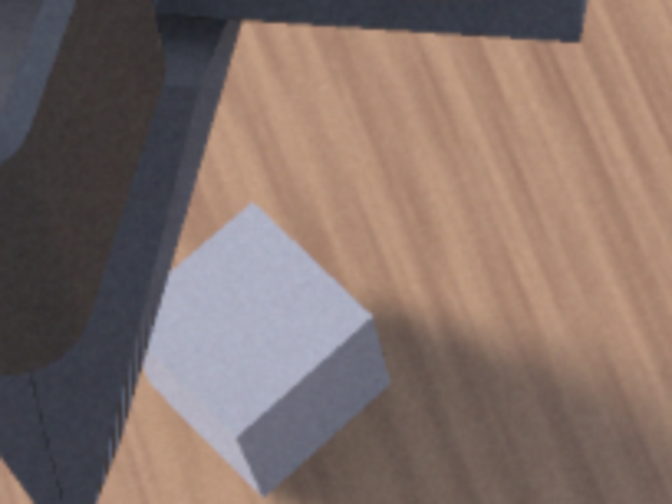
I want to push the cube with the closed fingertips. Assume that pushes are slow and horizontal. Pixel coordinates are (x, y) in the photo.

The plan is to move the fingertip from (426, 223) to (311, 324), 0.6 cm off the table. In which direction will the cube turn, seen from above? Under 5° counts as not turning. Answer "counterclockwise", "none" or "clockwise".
none
